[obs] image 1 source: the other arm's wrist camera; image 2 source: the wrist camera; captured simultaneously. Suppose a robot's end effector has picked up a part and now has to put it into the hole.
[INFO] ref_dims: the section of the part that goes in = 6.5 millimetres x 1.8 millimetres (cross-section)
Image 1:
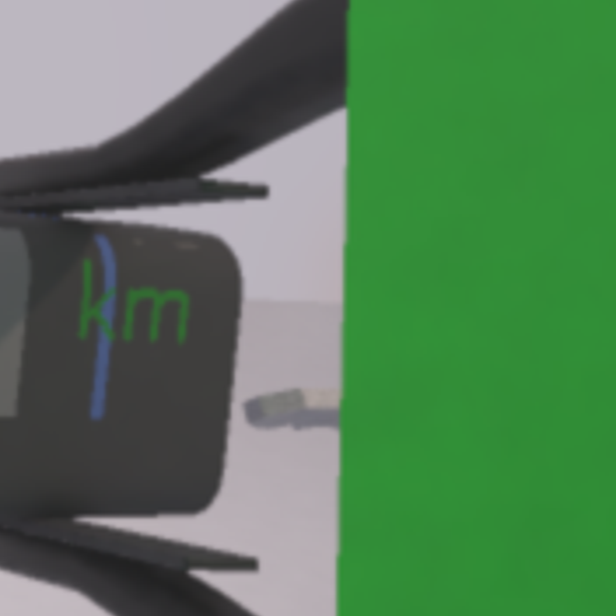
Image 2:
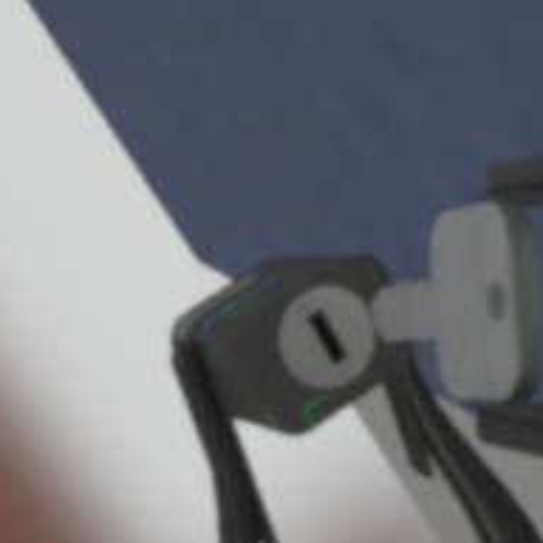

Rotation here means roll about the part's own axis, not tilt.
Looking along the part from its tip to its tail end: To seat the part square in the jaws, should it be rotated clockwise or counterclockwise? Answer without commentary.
counterclockwise
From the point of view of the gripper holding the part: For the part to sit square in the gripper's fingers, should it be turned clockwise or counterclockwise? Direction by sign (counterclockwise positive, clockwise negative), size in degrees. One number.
-6
